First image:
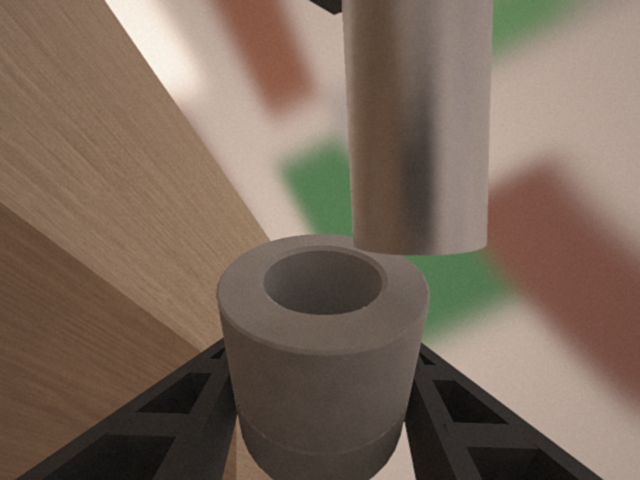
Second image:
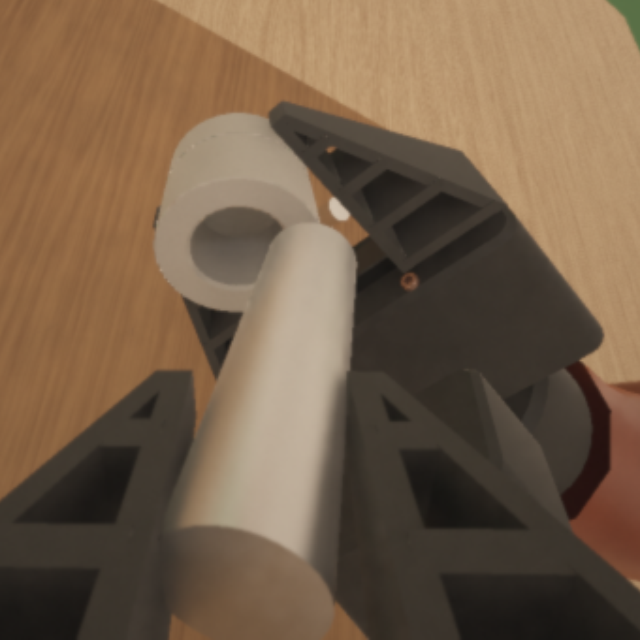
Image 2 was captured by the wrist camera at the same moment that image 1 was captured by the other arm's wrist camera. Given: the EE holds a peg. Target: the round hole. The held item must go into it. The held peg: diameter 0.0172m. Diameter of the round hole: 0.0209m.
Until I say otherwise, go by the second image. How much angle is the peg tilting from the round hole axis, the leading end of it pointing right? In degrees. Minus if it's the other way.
13
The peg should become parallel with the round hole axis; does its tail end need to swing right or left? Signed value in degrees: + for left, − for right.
-13
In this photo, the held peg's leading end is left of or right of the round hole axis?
right
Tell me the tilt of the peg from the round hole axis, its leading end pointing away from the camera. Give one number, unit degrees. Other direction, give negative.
10
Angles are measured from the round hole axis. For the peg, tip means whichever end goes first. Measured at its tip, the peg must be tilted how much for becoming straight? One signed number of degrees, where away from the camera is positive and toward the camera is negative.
-10°
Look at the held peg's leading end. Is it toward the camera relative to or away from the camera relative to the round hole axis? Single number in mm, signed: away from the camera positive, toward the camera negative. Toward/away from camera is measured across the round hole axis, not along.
-2.6
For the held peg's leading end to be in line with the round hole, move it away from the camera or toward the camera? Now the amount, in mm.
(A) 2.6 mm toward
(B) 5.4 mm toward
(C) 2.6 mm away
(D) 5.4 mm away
C
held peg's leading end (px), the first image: (414, 242)
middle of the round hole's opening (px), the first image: (322, 272)
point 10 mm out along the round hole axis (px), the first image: (323, 219)
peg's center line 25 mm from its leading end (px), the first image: (412, 48)
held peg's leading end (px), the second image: (311, 262)
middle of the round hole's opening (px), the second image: (239, 250)
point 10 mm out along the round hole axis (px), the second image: (239, 282)
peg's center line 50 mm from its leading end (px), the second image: (256, 506)
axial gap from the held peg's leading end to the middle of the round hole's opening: 9.2 mm
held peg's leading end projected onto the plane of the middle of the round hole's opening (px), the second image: (305, 234)
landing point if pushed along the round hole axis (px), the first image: (405, 296)
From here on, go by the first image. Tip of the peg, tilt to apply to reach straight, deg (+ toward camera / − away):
-15°
